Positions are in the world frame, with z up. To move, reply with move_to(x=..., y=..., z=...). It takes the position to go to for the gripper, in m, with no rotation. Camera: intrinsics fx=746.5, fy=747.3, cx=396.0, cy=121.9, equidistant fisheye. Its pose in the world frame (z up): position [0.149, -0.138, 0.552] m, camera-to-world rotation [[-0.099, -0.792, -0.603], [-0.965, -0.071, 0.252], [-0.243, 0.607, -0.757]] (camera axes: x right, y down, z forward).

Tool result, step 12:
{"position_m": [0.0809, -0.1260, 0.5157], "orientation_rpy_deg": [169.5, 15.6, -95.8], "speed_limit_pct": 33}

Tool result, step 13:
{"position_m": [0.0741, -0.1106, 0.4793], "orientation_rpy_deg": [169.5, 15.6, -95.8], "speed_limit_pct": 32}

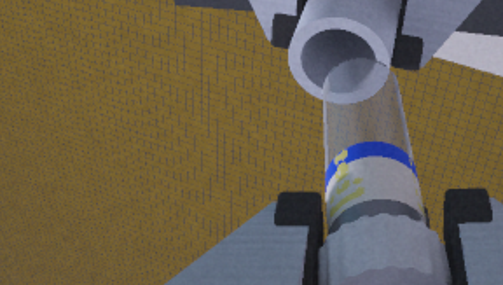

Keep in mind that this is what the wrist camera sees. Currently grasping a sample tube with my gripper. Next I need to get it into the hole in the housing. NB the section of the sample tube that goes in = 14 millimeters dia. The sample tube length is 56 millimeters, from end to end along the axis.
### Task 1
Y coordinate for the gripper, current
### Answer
-0.1106
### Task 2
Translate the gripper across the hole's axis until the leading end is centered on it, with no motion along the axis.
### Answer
move_to(x=0.0745, y=-0.1052, z=0.4801)
